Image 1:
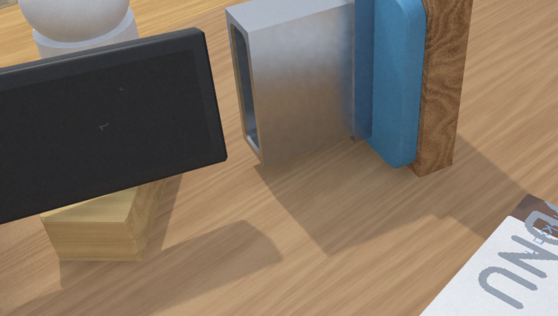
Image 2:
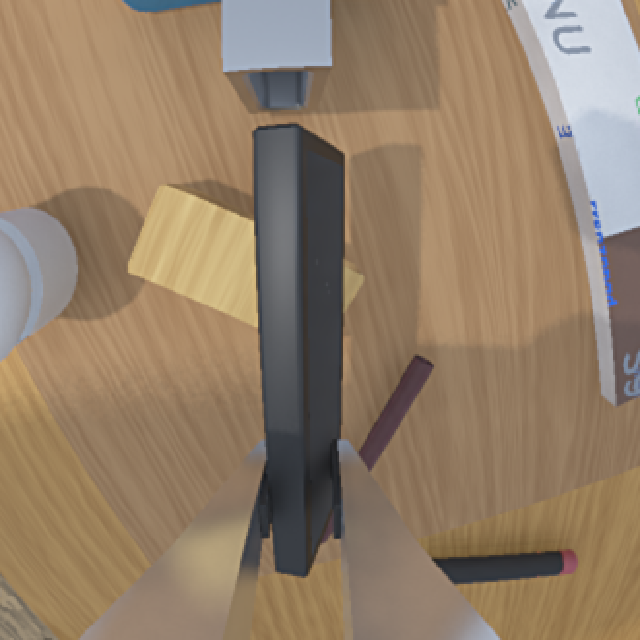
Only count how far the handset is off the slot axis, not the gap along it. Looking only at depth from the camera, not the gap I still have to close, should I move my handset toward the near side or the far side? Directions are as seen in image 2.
Toward the far side.
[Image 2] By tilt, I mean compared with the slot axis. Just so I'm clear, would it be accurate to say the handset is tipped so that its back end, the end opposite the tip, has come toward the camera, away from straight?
Yes
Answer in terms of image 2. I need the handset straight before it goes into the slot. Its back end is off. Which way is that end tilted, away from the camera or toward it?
Toward the camera.
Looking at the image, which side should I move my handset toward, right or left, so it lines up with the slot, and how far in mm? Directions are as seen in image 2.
Left, 5.9 mm
